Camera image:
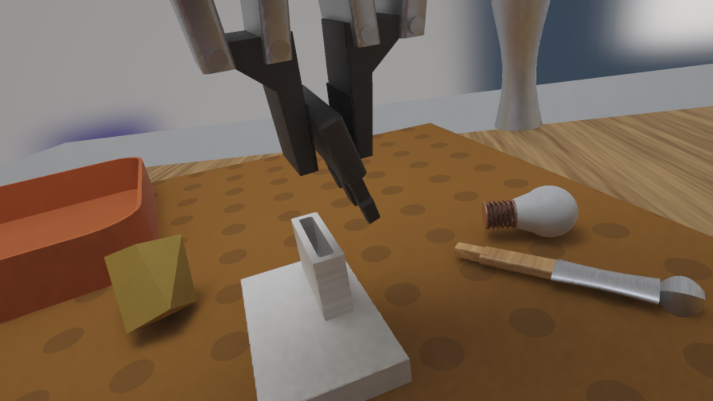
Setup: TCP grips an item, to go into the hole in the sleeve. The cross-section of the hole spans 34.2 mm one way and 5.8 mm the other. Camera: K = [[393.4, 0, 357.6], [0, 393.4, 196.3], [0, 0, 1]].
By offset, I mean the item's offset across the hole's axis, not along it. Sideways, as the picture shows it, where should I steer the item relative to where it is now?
Further left
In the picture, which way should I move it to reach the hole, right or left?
left
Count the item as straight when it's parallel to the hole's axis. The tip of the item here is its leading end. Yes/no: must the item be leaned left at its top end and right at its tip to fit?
no
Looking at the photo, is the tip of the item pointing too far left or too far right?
It's pointing too far right.
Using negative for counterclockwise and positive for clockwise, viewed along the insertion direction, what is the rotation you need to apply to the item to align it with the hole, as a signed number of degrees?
+2°
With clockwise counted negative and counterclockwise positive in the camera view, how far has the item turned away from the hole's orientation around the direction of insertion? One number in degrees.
+2°
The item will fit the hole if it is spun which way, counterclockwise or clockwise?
clockwise
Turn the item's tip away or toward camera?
toward
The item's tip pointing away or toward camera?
away
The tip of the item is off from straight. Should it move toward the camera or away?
toward
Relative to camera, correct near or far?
Far
